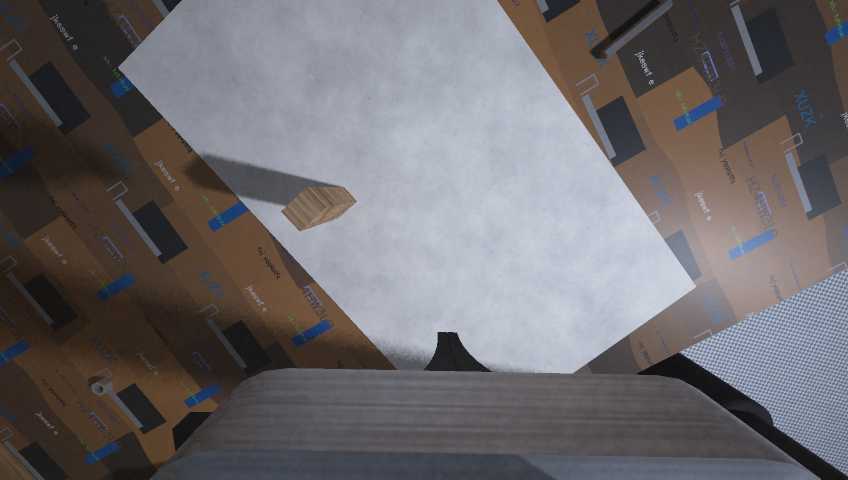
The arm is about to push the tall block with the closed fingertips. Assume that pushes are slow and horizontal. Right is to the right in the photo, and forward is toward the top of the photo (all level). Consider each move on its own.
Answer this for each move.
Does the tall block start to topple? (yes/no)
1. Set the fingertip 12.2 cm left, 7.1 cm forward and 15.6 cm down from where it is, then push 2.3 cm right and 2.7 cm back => yes
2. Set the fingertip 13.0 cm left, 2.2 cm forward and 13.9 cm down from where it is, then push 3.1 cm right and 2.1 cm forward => yes
